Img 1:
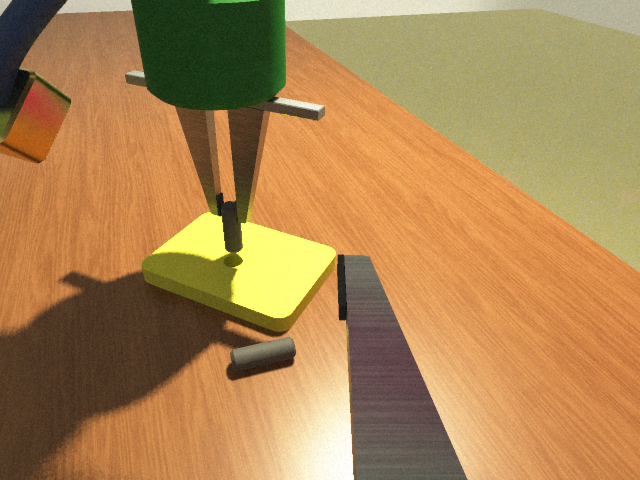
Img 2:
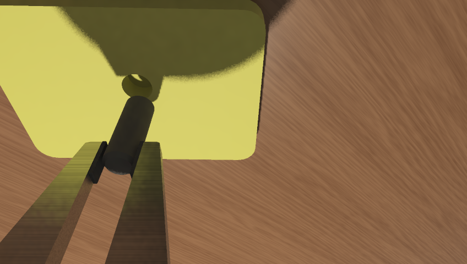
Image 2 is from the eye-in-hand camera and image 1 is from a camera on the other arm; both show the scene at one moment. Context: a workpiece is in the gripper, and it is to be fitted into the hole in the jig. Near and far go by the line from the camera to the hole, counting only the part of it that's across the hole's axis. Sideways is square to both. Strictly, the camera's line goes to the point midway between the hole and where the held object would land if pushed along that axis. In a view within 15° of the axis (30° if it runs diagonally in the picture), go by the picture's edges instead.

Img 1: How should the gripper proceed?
Shift the workpiece 1.5 mm left and 5.5 mm closer to the camera. Then guide it straight in.
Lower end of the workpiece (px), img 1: x=234, y=249
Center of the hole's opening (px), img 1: x=233, y=261
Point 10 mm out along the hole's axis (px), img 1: x=232, y=249
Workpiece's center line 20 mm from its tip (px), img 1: x=231, y=225
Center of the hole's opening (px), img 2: x=137, y=87
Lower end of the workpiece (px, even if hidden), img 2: x=141, y=105
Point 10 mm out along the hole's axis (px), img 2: x=131, y=100
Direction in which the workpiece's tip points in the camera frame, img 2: [0.00, -0.67, 0.74]
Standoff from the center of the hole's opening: 6.3 mm
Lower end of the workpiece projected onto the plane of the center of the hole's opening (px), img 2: x=144, y=96
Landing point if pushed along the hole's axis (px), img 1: x=234, y=256

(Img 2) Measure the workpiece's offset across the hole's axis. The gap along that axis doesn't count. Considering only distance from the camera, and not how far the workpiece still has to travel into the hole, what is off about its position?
It is too far from the camera

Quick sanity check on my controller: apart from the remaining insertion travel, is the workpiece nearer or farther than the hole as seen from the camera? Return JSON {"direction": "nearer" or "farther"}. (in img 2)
{"direction": "farther"}
